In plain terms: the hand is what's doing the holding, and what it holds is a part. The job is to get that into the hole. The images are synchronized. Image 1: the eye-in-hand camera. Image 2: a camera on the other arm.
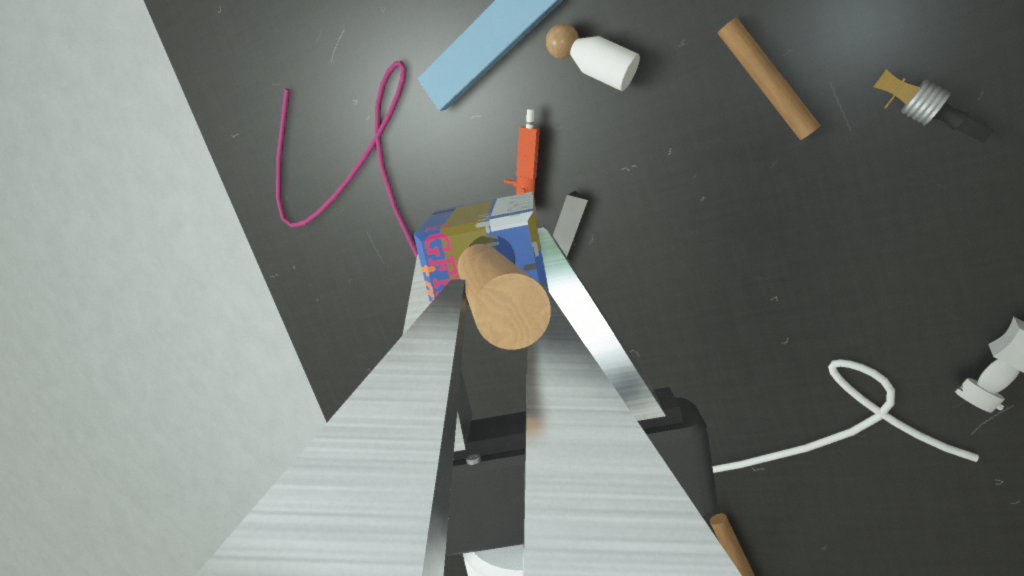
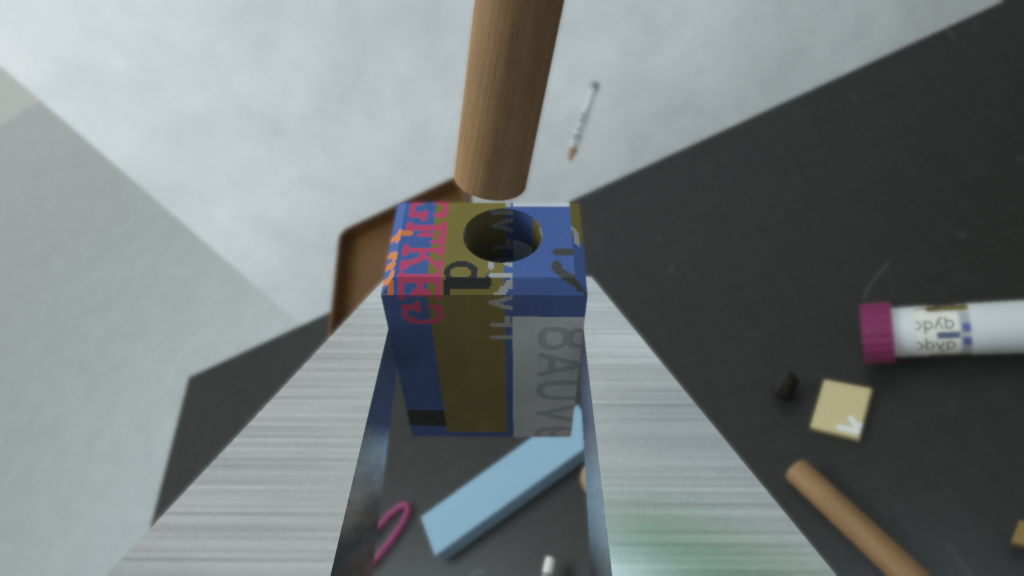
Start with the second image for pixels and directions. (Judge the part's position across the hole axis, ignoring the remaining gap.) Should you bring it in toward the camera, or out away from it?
In toward the camera

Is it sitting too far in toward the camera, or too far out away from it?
Too far out away from it

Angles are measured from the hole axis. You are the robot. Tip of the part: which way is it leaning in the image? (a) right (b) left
b

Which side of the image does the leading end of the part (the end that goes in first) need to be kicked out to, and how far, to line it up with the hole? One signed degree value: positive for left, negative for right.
-10°

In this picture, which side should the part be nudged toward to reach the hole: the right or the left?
It should be nudged toward the right.

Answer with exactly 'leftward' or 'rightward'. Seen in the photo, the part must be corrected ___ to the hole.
rightward

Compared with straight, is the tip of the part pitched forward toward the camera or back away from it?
The tip is pitched forward toward the camera.

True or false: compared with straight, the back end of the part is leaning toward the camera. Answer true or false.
false
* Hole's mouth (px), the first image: [490, 259]
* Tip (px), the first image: [480, 266]
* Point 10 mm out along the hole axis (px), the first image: [488, 266]
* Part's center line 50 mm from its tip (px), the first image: [496, 289]
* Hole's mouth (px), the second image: [502, 234]
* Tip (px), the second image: [490, 179]
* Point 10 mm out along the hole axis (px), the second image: [501, 193]
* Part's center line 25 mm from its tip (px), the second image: [512, 40]
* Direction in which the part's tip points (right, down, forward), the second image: [-0.16, 0.74, 0.66]
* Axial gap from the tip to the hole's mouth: 12 mm
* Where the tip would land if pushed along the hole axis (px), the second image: [492, 231]
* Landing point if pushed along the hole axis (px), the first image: [483, 257]

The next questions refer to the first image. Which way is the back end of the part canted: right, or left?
It's canted right.

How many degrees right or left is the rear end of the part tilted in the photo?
8° right.
